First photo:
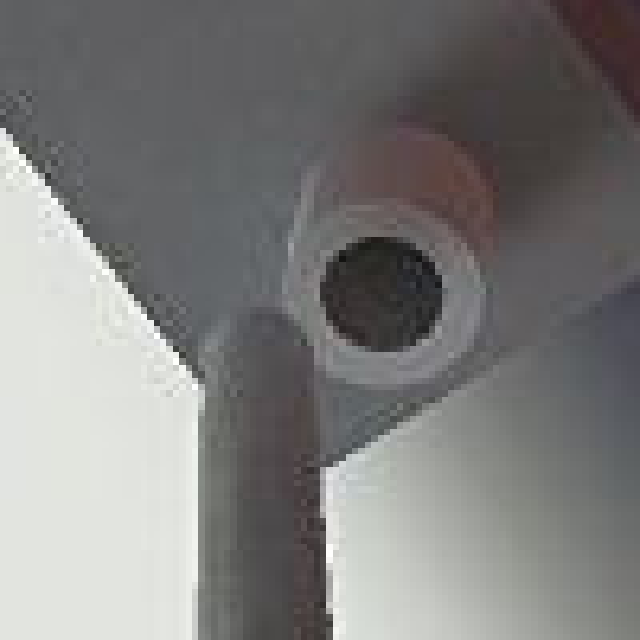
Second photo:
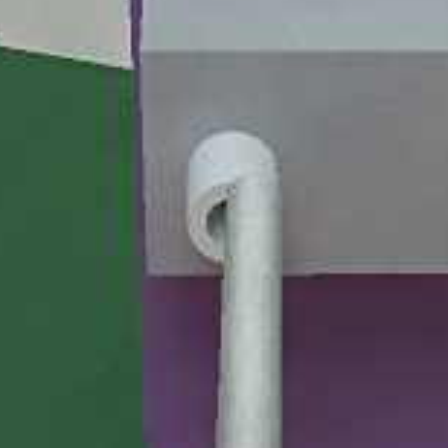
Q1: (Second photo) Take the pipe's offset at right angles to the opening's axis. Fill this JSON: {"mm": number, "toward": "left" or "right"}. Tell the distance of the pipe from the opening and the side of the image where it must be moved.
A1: {"mm": 2.6, "toward": "left"}
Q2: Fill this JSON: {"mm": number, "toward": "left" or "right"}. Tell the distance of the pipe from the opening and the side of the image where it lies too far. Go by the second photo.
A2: {"mm": 2.6, "toward": "right"}
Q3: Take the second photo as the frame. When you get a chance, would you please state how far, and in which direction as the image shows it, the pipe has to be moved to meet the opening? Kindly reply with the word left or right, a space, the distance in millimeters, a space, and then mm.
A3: left 2.6 mm
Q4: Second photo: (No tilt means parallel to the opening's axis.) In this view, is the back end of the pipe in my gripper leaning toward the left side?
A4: Yes
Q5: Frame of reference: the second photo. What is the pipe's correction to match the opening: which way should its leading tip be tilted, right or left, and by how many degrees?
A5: Left, 3 degrees
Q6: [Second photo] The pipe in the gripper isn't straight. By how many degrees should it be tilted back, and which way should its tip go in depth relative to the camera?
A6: 6°, tip away from the camera
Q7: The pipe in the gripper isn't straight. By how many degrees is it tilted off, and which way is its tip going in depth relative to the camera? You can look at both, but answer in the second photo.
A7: 6°, tip toward the camera
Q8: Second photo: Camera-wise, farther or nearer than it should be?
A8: Nearer
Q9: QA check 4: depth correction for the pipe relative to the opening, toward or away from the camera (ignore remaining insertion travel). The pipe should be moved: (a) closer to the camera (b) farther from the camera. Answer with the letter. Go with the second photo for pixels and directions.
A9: b
